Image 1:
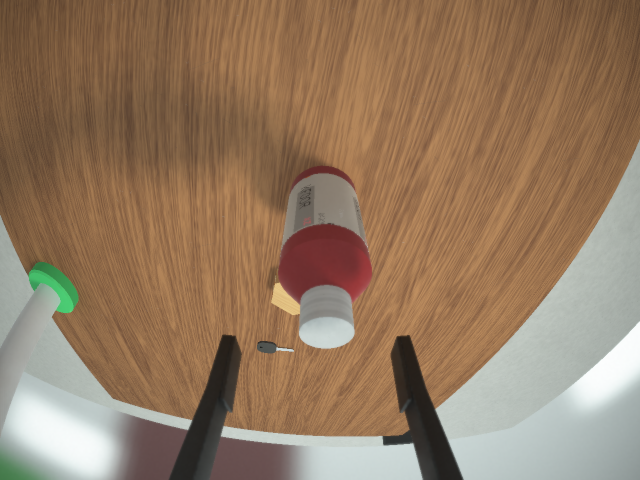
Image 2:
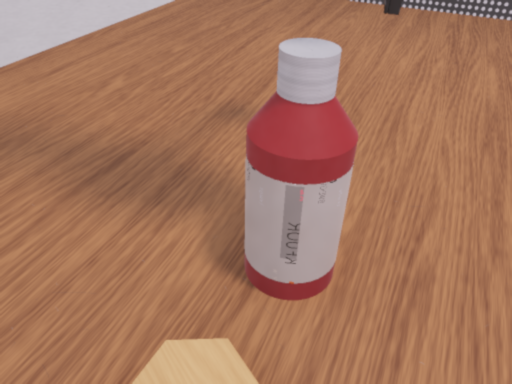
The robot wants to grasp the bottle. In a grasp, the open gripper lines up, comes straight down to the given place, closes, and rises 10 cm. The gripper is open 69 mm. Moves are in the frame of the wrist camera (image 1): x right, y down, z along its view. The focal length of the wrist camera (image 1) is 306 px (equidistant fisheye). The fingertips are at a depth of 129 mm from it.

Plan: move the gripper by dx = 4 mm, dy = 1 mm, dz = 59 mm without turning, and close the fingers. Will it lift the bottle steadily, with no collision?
No

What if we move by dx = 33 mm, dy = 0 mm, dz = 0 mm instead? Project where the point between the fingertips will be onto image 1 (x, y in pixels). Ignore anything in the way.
(389, 345)

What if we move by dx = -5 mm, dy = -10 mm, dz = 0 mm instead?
(305, 326)

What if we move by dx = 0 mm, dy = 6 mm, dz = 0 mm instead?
(316, 359)

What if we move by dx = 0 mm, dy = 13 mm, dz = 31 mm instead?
(316, 350)

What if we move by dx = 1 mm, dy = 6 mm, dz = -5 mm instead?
(319, 365)

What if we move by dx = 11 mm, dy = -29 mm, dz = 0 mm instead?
(341, 281)

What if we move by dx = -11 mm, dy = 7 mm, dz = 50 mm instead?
(299, 328)

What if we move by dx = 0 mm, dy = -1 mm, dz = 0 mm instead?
(316, 345)
